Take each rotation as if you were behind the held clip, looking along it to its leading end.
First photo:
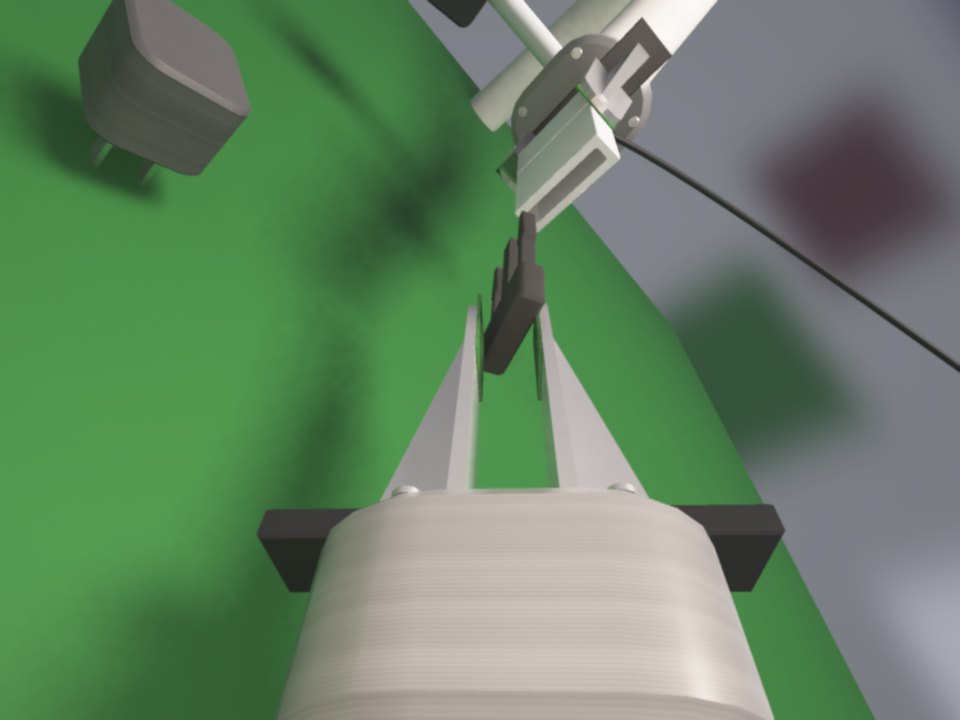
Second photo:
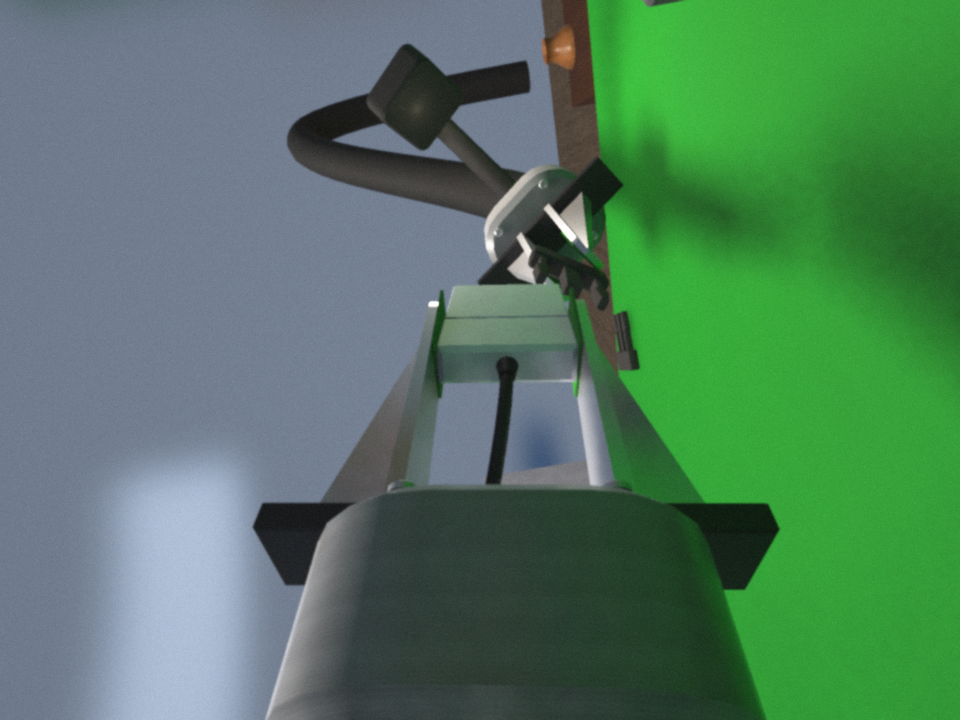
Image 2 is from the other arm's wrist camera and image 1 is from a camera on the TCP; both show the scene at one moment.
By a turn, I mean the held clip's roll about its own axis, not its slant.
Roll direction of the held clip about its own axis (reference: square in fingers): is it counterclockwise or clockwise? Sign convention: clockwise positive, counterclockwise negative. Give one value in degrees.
22

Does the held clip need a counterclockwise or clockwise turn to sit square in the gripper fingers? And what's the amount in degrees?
counterclockwise, 22 degrees
